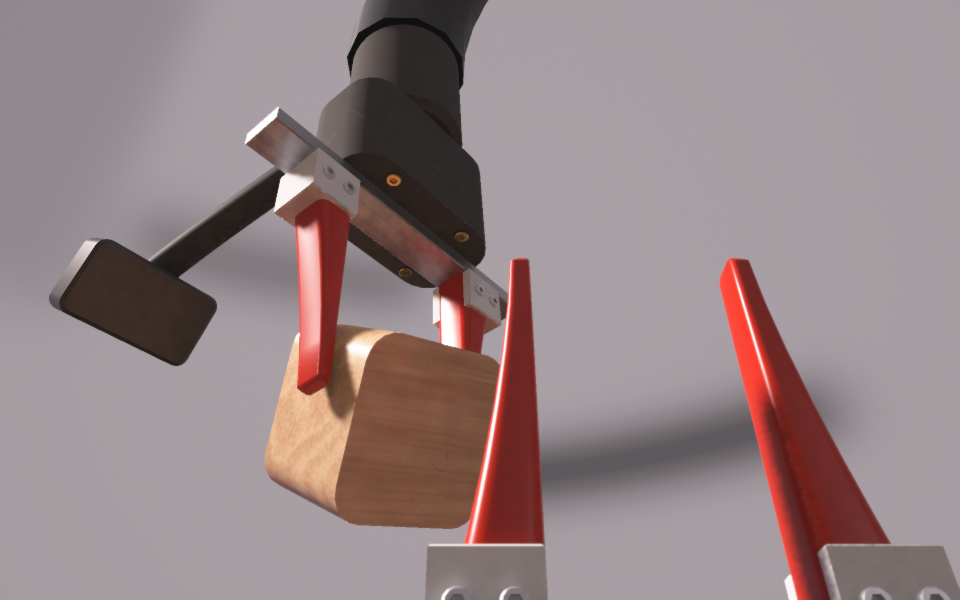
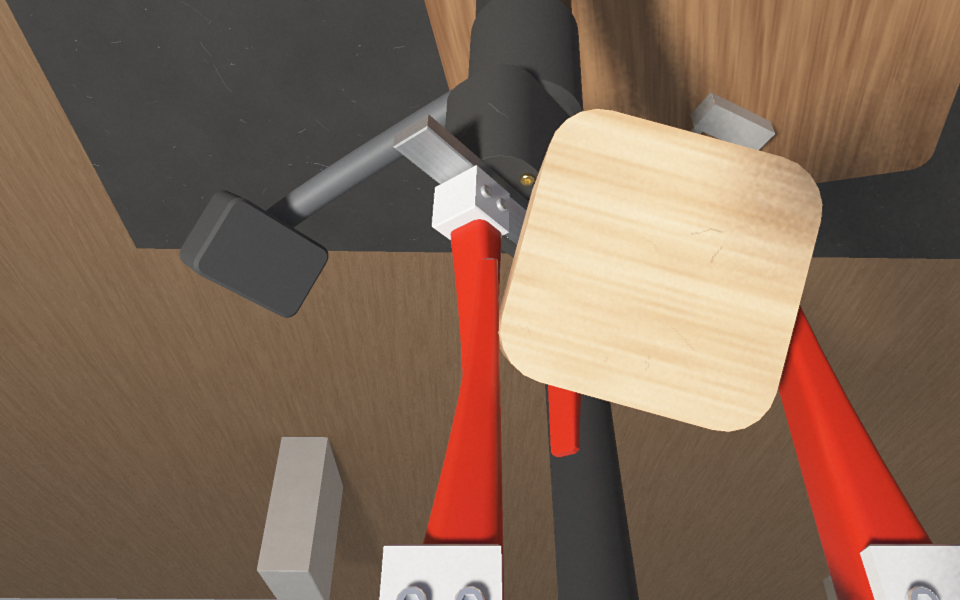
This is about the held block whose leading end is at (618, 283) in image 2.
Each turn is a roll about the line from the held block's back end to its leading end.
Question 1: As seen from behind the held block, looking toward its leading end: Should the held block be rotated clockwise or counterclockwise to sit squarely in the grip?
counterclockwise
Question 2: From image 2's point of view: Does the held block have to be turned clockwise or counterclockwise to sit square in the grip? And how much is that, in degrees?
counterclockwise, 15.4°
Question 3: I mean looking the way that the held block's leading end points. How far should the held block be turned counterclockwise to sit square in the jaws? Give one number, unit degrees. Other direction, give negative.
15.4
